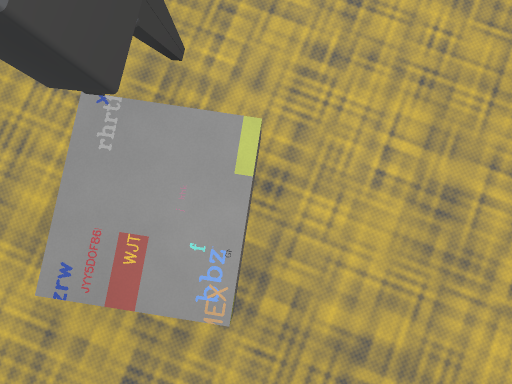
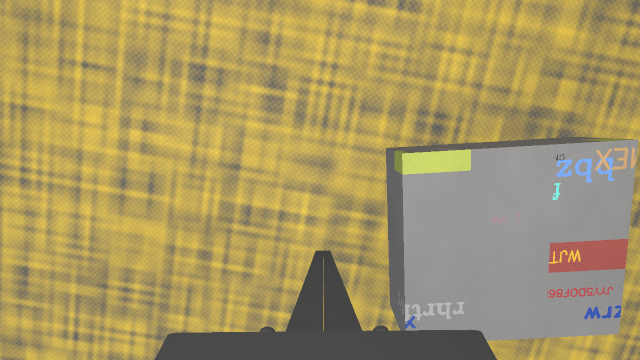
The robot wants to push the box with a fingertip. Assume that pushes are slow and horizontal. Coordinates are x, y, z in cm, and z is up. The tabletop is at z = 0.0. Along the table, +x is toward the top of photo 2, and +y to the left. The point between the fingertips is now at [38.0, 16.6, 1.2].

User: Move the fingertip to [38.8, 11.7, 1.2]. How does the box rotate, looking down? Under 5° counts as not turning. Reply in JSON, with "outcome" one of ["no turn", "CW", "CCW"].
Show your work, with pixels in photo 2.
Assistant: The push goes from [323, 254] to [429, 238].
In photo 2, it goes mostly right.
The center of mass is at [494, 234]. Projected to the push's height, it's at [490, 232].
The push's line passes through the center of mass.
Pushing right, through the center of mass, slides it with almost no turn.
Answer: {"outcome": "no turn"}

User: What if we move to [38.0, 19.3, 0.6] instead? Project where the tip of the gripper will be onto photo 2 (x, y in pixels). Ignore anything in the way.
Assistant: [268, 249]
